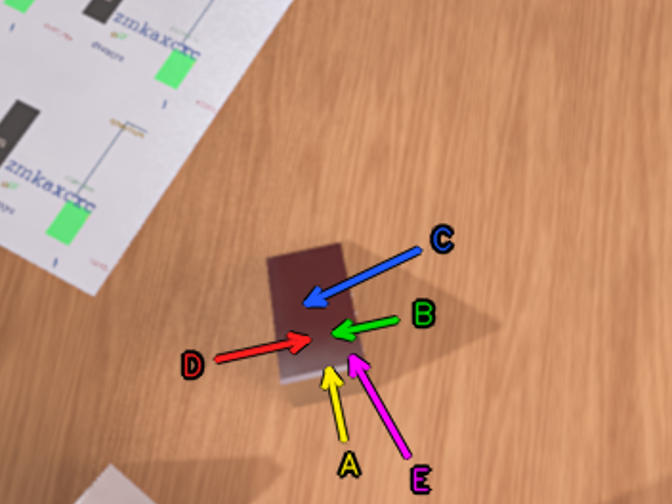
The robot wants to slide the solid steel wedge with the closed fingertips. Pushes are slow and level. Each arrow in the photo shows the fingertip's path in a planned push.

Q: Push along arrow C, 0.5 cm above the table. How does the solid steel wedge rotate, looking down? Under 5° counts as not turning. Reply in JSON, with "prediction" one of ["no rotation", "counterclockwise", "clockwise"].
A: {"prediction": "counterclockwise"}
